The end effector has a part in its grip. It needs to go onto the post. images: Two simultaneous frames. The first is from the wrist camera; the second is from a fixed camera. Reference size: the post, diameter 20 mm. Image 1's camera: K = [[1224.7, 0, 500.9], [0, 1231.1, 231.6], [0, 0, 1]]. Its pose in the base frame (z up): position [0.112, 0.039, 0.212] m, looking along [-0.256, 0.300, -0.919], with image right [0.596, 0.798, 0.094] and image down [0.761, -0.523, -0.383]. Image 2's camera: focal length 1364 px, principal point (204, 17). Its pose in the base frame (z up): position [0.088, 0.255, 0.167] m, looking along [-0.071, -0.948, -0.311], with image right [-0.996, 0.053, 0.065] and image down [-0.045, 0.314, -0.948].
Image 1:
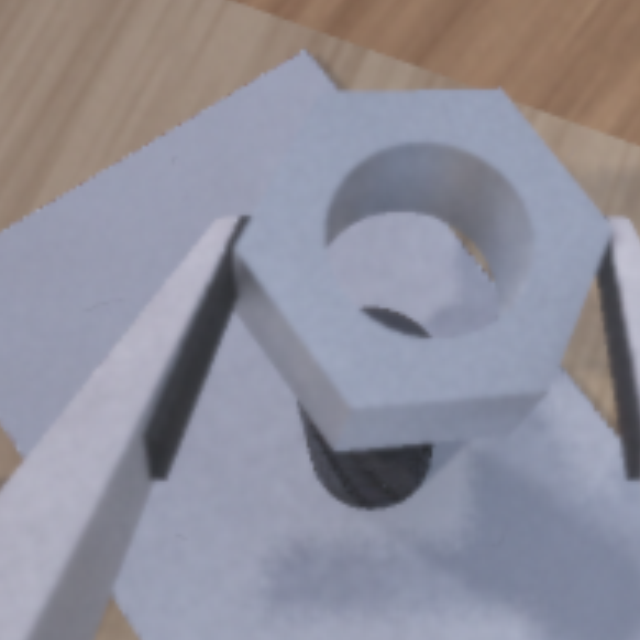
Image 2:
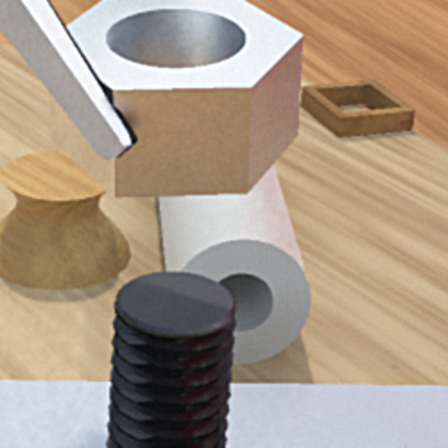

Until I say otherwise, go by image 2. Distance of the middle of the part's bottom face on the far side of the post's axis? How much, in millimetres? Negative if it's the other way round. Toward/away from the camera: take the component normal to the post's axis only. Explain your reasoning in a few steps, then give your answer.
Image 2: leading end at (175, 140), post at (176, 299)
Image 1: leading end at (406, 298), post at (370, 375)
Let g be the gap along the axis, d the offset away from image 2's camera, and s the offset to the right in image 2
s ≈ -1.7 mm
In image 2 it looks 23.2 mm out along the axis: 0.87 g + 0.5 d = 23.2
In image 1 it looks 4.0 mm across the axis (right is positive): -0.87 d - 0.5 s = 4.0
Solving: g = 28.7 mm, d = -3.6 mm
Answer: -3.6

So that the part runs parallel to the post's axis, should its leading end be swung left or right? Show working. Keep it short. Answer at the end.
Leading end at (175, 140)
10 mm back along its center line: (175, 80)
If it were straight, that would be at (179, 77)
The difference has a component of 3.5 px left
At about 6.81 px/mm, that's 3.5 / 6.81 = 0.5 mm
Its top leans asin(0.5 / 10) = 3° that way, so its leading end points right
Answer: Left

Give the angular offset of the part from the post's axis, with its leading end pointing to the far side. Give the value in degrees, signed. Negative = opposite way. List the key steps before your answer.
Leading end at (175, 140)
10 mm back along its center line: (175, 80)
If it were straight, that would be at (179, 77)
The difference has a component of 2.6 px to the near side
At about 2.41 px/mm, that's 2.6 / 2.41 = 1.1 mm
Its top leans asin(1.1 / 10) = 6° that way, so its leading end points to the far side
Answer: 6

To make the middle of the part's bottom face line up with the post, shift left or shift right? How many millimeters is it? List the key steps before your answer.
Leading end at (175, 140), post at (176, 299)
Gap along the axis ≈ 28.8 mm
Pushed straight on, it lands at (164, 310)
Its miss has a component of 10.5 px left
Scale that way ≈ 6.36 px/mm
Offset = 10.5 / 6.36 = 1.7 mm
Answer: 1.7 mm right
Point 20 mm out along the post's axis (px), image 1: (370, 327)
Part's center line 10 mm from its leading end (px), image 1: (420, 264)
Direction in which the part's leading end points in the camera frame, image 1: [-0.21, 0.39, 0.90]
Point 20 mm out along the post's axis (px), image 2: (183, 184)
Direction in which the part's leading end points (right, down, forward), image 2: [-0.01, 0.91, 0.41]
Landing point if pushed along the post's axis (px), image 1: (401, 372)

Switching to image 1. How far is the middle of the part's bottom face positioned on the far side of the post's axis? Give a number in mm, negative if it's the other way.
0.6
